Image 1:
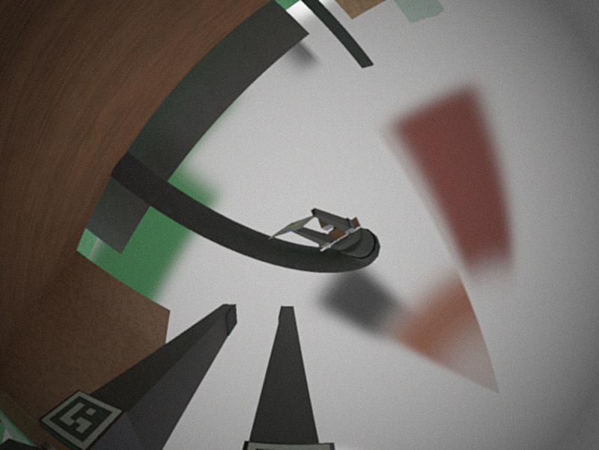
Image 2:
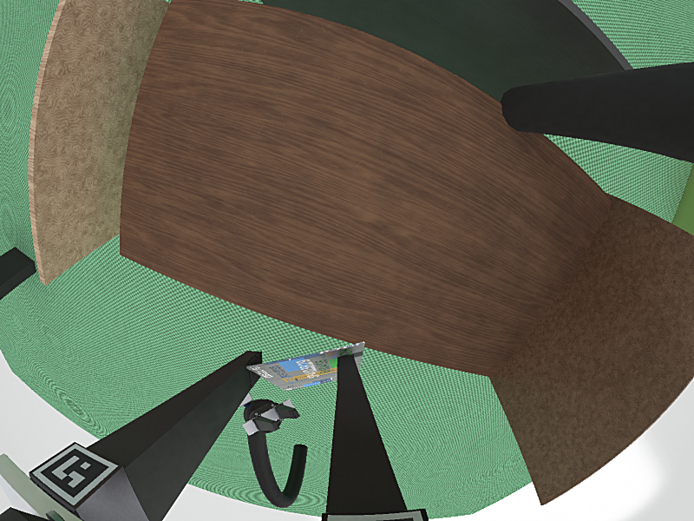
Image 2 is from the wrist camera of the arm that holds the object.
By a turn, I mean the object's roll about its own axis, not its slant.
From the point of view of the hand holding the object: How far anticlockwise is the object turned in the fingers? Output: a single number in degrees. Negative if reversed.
14
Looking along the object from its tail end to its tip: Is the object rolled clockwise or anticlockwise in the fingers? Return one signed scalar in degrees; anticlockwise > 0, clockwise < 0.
14
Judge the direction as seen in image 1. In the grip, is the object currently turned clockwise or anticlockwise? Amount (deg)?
Clockwise, 14°
